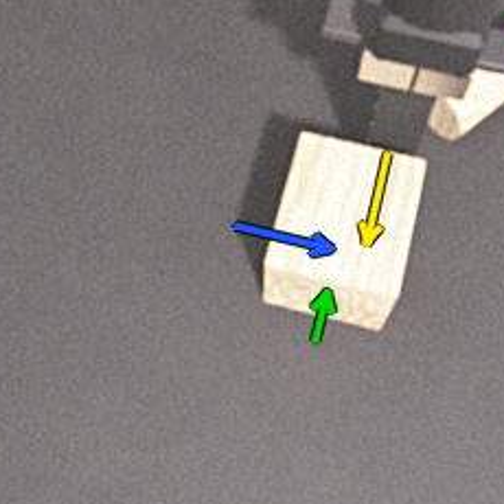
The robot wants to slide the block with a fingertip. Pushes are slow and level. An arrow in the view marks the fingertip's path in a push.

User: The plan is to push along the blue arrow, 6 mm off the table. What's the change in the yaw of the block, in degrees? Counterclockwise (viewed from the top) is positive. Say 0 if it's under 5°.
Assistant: 0
